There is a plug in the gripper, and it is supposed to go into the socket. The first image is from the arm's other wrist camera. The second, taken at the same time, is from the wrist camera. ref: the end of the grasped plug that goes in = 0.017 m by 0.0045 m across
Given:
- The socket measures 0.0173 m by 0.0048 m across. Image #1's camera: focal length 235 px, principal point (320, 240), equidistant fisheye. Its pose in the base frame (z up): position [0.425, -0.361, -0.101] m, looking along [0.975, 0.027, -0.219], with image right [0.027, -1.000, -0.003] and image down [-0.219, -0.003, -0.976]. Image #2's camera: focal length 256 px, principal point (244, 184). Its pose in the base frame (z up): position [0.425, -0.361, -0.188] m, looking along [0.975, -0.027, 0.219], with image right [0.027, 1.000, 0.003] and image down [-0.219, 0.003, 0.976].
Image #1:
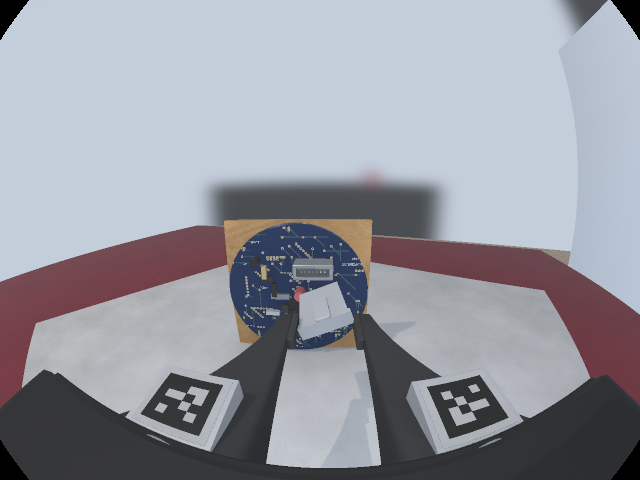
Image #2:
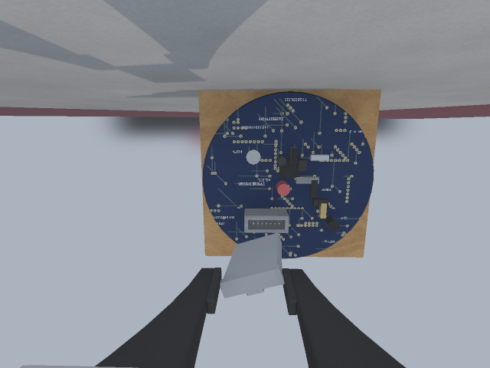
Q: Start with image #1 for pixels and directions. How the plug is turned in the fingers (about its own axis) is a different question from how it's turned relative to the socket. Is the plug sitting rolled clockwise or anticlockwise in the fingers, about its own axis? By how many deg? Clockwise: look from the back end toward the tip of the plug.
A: Anticlockwise, 20°

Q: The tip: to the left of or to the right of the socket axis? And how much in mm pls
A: Right, 4 mm

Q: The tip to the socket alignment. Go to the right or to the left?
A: Left

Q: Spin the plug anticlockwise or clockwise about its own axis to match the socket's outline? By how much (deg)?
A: Clockwise, 20°

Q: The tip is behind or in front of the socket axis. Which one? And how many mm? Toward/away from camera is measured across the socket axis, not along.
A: 0 mm
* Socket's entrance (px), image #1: (312, 273)
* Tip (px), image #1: (319, 292)
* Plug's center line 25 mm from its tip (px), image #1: (325, 324)
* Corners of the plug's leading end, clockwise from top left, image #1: (299, 294), (336, 281), (340, 289), (303, 303)
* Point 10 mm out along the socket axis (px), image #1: (311, 280)
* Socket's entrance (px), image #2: (266, 224)
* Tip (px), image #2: (258, 243)
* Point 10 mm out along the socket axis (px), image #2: (267, 233)
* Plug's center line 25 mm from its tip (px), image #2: (251, 281)
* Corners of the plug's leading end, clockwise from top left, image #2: (236, 244), (278, 232), (281, 243), (240, 254)
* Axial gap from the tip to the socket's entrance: 21 mm
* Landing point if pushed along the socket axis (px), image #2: (257, 223)
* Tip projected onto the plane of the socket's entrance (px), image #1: (320, 274)

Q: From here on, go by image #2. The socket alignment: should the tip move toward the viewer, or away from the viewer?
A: Away

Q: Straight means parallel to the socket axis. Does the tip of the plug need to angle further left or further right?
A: Further left

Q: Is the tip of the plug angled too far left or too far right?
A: Too far right
